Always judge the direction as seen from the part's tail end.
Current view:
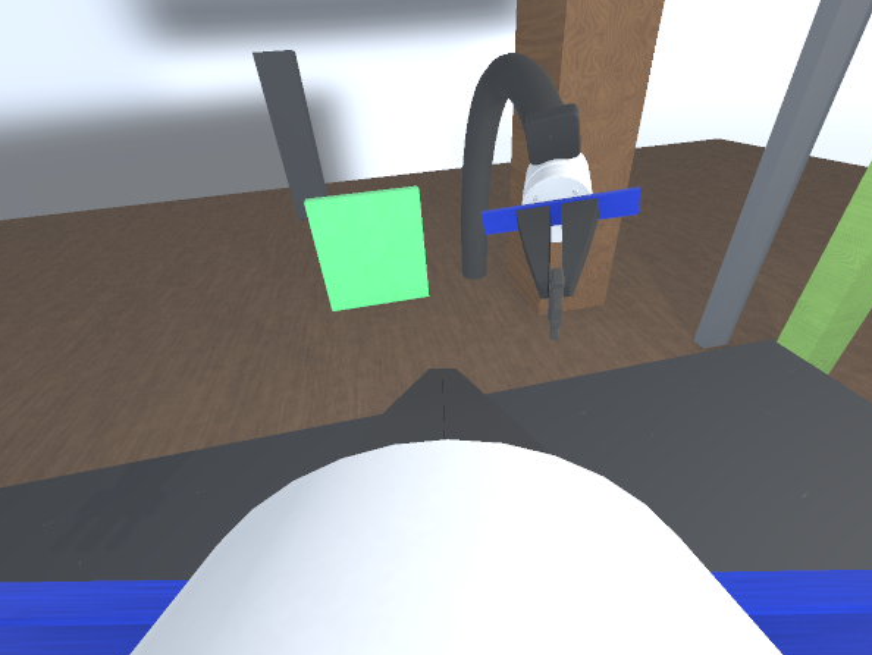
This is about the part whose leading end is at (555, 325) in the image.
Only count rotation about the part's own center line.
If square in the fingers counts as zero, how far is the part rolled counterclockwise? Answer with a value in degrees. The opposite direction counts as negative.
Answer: 9
